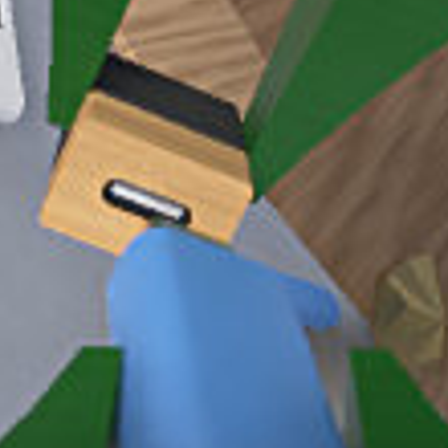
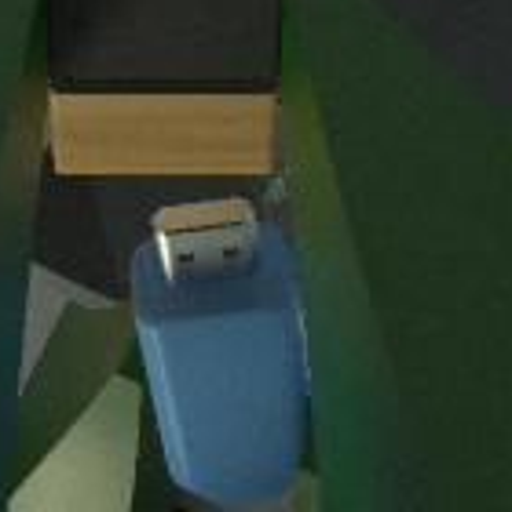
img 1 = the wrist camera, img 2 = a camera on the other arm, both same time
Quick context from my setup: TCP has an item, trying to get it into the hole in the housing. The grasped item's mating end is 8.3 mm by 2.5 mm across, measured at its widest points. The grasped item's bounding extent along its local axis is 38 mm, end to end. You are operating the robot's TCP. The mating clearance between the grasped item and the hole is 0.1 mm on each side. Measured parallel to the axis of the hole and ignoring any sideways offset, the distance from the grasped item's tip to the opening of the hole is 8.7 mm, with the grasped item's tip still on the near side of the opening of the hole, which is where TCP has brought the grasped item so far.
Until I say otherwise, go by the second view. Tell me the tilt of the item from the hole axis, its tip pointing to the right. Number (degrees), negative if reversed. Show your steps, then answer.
Tip at [202, 214]
30 mm back along its center line: [237, 425]
If it were straight, that would be at [198, 443]
The difference has a component of 40.1 px to the right
At about 10.82 px/mm, that's 40.1 / 10.82 = 3.7 mm
Its rear end leans asin(3.7 / 30) = 7° that way, so its tip points to the left
Answer: -7
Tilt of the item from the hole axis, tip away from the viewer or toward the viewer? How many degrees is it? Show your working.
Tip at [202, 214]
30 mm back along its center line: [237, 425]
If it were straight, that would be at [198, 443]
The difference has a component of 17.0 px away from the viewer
At about 11.63 px/mm, that's 17.0 / 11.63 = 1.5 mm
Its rear end leans asin(1.5 / 30) = 3° that way, so its tip points toward the viewer
Answer: 3° toward
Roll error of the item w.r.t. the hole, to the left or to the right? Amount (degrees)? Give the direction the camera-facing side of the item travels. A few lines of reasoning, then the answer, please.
Across its tip, its midline runs from [152, 220] to [252, 207]
Matched to the hole, that would run from [152, 218] to [253, 210]
So it's rolled about 3° to the right
Answer: 3° right
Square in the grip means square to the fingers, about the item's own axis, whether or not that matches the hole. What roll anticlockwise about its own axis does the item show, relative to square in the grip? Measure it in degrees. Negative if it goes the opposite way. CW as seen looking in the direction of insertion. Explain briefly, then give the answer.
Across its tip, its midline runs from [152, 220] to [252, 207]
Square in the fingers, that would run from [157, 199] to [250, 230]
So it's rolled about 27° clockwise
Answer: -27
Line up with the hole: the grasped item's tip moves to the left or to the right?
Left
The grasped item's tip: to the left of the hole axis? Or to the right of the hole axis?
Right
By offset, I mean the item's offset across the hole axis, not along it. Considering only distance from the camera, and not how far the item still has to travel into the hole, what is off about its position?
It is too close to the camera
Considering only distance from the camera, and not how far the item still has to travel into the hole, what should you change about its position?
Move it farther from the camera
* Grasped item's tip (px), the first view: [188, 241]
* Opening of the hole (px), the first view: [146, 205]
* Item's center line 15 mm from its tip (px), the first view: [212, 350]
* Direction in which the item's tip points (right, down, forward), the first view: [-0.15, -0.32, 0.93]
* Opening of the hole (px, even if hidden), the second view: [164, 116]
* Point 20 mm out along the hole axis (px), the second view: [164, 286]
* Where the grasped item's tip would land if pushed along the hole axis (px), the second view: [204, 136]
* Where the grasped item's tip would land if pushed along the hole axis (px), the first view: [186, 199]
